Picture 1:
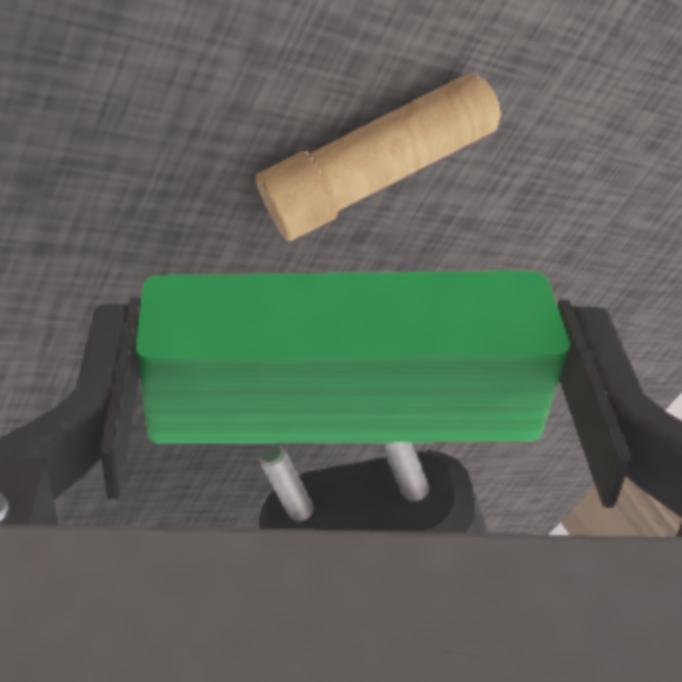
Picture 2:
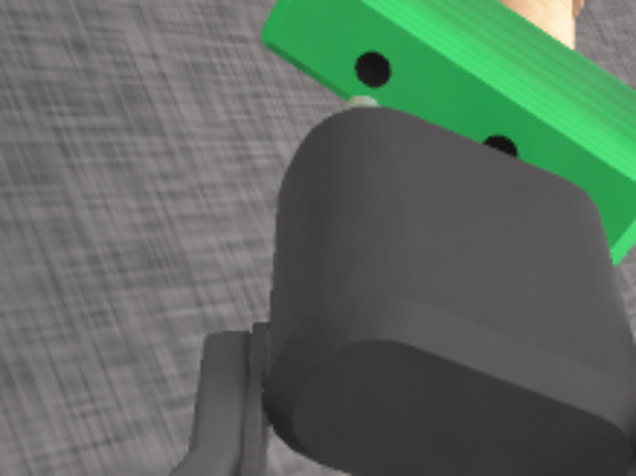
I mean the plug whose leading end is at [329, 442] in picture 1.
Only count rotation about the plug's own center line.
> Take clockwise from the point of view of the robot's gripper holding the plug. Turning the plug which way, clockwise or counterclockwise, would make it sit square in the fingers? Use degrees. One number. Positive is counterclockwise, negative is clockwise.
25.6

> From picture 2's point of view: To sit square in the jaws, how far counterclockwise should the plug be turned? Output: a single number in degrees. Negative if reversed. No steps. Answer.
25.6

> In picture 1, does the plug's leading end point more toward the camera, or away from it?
Toward
